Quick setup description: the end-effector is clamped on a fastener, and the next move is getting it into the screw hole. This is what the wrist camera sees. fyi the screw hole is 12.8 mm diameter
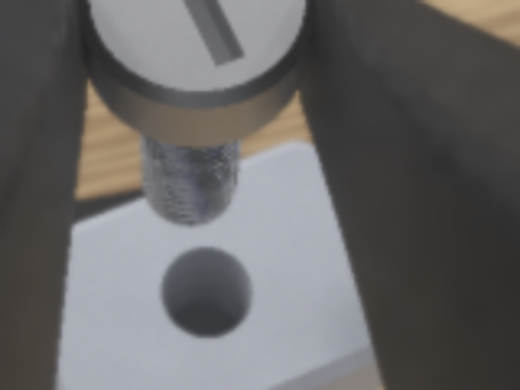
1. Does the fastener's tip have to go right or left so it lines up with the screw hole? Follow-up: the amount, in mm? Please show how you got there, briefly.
Leading end at [189, 182], screw hole at [206, 291]
Gap along the axis ≈ 27.2 mm
Pushed straight in, it lands at [185, 258]
Its miss has a component of 23.1 px left
Scale that way ≈ 7.16 px/mm
Offset = 23.1 / 7.16 = 3.2 mm
Answer: 3.2 mm right
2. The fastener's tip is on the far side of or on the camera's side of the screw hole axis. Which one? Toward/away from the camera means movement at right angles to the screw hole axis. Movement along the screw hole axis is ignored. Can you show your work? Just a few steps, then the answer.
Leading end at [189, 182], screw hole at [206, 291]
Gap along the axis ≈ 27.2 mm
Pushed straight in, it lands at [185, 258]
Its miss has a component of 31.1 px away from the camera
Scale that way ≈ 7.06 px/mm
Offset = 31.1 / 7.06 = 4.4 mm
Answer: far side
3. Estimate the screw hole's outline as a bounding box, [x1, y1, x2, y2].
[160, 246, 252, 338]
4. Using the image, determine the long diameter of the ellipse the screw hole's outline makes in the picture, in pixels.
93
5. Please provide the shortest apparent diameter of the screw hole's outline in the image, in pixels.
90
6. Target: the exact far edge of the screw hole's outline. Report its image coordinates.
[209, 247]
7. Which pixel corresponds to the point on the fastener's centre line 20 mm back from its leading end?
[192, 111]
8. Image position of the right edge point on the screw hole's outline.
[252, 295]
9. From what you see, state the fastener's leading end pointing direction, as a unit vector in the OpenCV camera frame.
[0.01, 0.58, 0.81]
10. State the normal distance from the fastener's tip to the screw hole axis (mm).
5.5
